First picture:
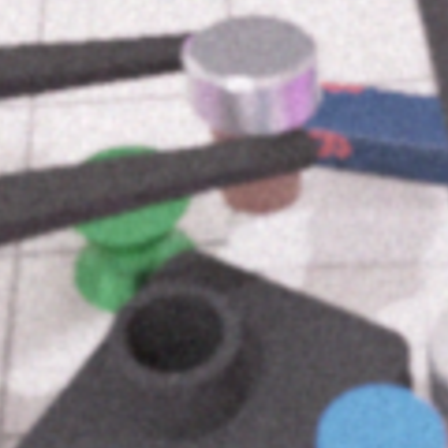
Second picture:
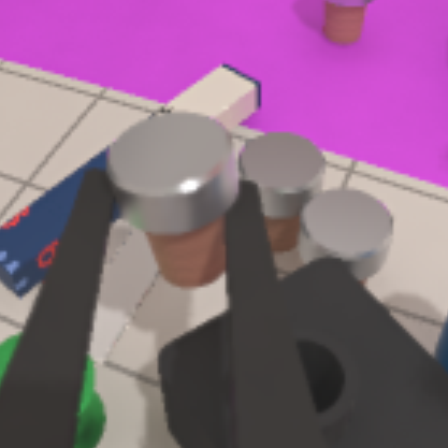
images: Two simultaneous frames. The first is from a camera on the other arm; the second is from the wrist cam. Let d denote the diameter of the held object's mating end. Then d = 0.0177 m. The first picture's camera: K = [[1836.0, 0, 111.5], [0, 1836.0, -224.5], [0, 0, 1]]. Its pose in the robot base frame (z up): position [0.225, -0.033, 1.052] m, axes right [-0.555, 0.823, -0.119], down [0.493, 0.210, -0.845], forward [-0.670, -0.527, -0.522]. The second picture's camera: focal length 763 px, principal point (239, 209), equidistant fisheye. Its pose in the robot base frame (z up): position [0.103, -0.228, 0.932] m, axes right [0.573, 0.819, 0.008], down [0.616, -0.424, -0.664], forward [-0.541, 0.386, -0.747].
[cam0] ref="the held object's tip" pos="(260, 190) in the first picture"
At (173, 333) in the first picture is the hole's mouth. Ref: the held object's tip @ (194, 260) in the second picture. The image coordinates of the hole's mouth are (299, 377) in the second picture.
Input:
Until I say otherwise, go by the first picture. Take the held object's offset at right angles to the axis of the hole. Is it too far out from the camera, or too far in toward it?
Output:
Too far out from the camera, 29.5 mm.

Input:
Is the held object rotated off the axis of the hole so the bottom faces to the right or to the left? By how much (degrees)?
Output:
Left, 2°

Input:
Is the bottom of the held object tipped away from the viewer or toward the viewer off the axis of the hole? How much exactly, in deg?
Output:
Toward, 8°

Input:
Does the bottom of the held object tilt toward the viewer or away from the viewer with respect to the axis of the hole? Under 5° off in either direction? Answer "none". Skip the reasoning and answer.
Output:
Toward
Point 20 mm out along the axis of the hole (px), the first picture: (161, 252)
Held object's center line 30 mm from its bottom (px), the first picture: (250, 54)
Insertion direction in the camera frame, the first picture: [0.12, 0.84, 0.52]
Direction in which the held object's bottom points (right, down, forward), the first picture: [0.09, 0.91, 0.39]
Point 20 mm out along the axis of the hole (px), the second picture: (308, 322)
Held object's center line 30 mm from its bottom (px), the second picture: (169, 155)
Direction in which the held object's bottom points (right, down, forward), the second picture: [0.12, 0.72, 0.69]
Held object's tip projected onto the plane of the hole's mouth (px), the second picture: (194, 268)
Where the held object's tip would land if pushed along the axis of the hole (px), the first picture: (261, 200)

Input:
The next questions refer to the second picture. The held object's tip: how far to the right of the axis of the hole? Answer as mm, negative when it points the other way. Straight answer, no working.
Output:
-22.7
